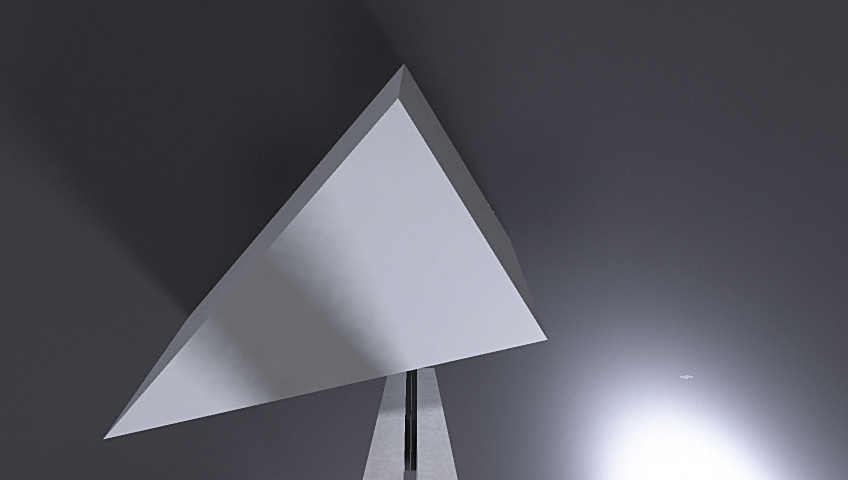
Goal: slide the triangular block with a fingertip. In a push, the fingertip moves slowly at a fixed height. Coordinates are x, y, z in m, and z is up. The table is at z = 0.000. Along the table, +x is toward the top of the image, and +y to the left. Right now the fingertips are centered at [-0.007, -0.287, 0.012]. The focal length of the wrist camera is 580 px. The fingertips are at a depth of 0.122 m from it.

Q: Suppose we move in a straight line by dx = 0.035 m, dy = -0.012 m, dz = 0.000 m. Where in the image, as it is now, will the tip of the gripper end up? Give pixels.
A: [473, 235]

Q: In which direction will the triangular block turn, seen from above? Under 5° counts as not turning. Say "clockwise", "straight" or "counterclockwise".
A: counterclockwise
